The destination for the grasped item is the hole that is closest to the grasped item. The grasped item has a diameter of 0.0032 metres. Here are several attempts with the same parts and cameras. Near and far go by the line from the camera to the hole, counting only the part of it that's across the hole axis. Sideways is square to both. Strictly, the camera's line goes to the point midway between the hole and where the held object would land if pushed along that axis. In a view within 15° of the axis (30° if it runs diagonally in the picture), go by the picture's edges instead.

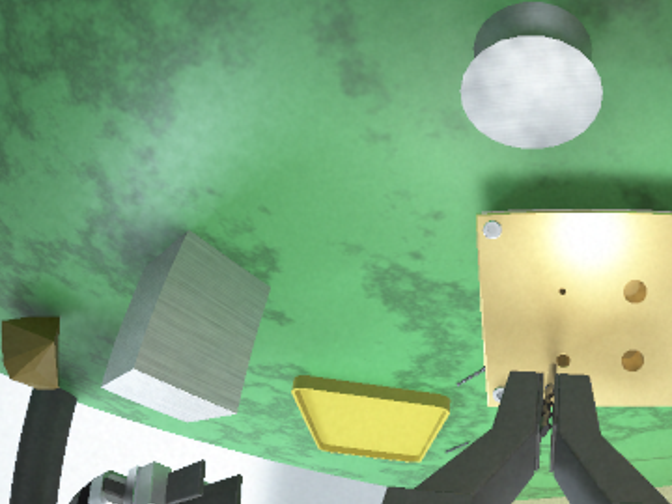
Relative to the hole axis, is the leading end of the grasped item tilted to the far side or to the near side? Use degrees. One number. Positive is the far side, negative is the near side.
6
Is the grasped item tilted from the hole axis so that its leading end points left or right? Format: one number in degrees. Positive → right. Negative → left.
1
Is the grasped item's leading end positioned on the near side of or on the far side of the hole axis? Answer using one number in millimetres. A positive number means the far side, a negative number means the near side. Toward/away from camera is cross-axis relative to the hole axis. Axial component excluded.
2.3
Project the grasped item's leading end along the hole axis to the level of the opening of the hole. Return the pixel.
(553, 367)

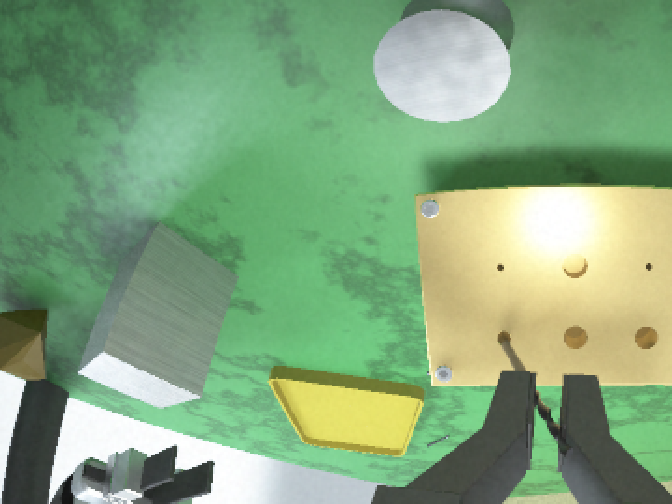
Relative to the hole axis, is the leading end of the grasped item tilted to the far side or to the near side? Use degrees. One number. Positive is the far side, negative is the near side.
-1
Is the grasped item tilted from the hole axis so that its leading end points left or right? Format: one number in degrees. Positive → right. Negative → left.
-22
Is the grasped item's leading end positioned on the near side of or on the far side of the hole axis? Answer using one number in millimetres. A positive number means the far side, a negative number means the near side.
1.3
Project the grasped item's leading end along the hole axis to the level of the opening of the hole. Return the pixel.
(506, 343)

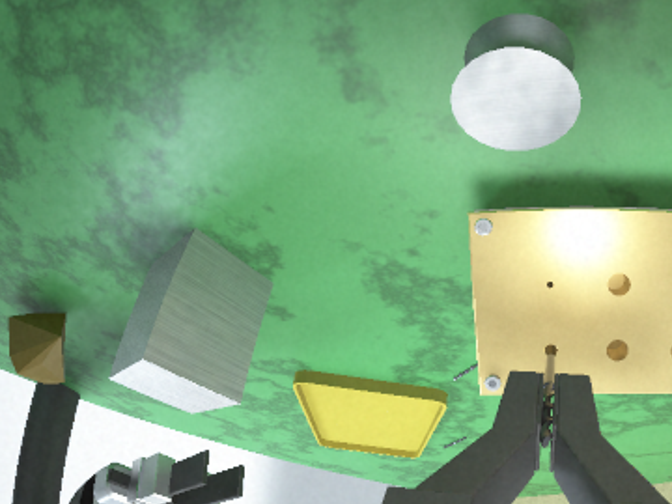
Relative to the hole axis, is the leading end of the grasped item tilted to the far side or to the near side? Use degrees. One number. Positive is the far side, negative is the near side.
0
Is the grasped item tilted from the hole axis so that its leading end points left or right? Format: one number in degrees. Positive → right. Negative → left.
0
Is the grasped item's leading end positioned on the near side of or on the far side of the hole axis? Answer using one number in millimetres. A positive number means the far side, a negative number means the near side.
0.0
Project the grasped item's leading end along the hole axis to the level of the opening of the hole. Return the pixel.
(551, 350)

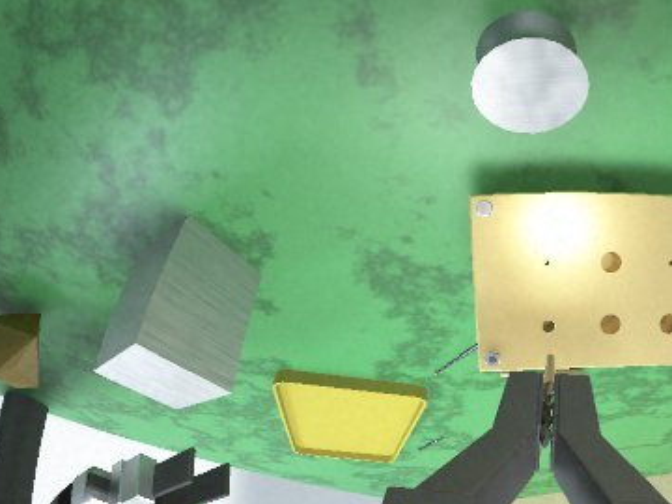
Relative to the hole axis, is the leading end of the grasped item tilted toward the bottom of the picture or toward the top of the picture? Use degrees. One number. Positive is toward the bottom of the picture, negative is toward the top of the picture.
-1
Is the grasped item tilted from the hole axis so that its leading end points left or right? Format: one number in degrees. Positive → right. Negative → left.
6
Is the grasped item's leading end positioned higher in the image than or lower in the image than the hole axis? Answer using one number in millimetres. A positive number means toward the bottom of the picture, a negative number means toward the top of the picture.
7.0
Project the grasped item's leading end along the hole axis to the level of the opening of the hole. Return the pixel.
(546, 343)

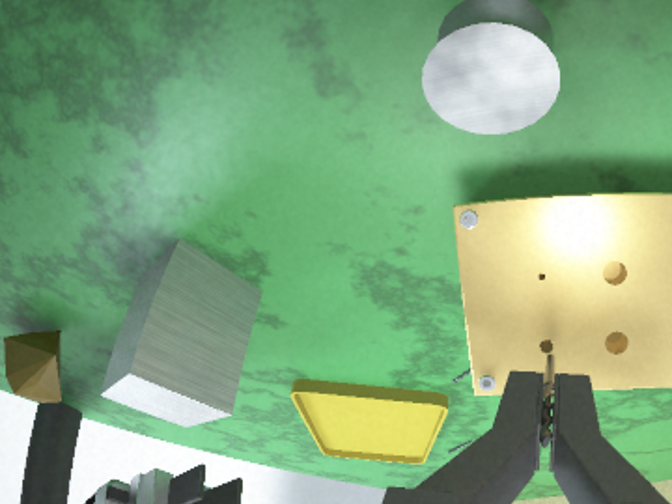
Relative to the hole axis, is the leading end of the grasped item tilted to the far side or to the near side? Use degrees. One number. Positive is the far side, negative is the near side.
0
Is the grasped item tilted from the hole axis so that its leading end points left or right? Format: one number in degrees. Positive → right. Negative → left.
0
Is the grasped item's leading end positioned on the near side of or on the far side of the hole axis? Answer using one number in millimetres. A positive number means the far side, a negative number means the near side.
3.7
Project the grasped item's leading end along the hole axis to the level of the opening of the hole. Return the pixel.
(550, 357)

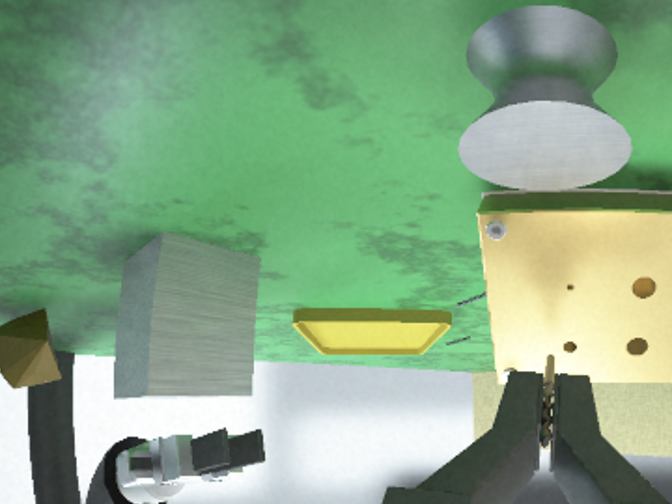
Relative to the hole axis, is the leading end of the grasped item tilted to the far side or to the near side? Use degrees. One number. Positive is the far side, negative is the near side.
20
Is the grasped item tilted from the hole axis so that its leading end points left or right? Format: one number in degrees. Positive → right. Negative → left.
0
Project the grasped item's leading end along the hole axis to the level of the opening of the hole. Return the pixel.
(550, 347)

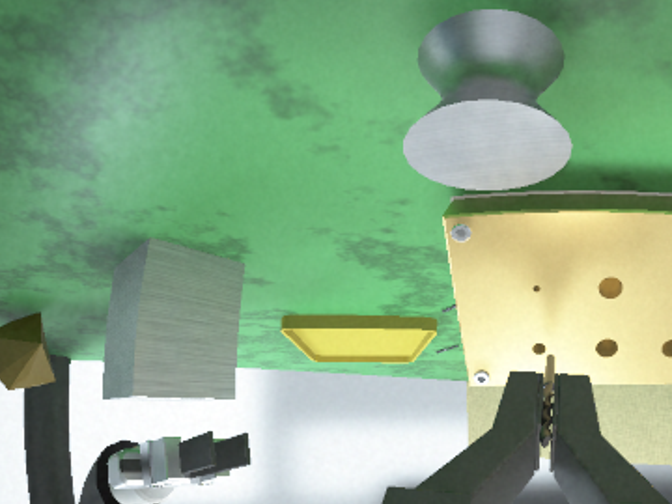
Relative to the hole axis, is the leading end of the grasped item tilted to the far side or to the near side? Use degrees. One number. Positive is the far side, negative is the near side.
19
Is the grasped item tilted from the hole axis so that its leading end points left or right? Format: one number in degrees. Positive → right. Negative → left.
1
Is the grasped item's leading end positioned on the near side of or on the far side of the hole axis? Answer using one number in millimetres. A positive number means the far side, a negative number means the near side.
-0.7
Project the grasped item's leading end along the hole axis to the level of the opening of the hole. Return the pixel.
(550, 347)

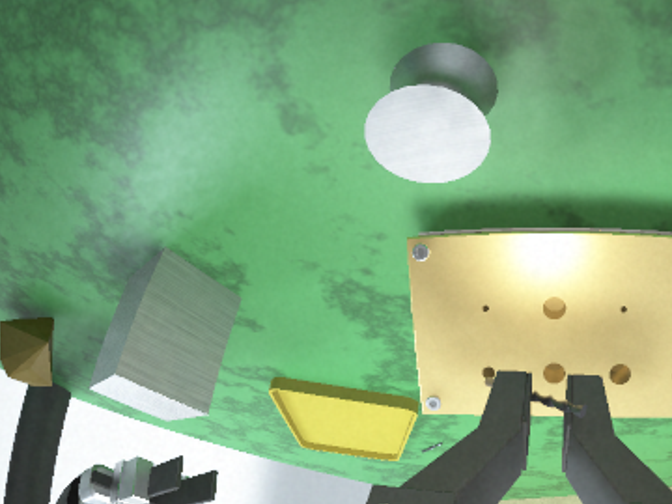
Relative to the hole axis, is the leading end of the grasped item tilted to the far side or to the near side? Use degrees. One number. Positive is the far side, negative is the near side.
25
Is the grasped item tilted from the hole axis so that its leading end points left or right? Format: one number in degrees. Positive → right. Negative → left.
-21
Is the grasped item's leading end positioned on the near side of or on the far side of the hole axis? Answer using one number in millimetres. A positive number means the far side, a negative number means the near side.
-1.8
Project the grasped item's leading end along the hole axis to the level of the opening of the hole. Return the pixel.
(493, 370)
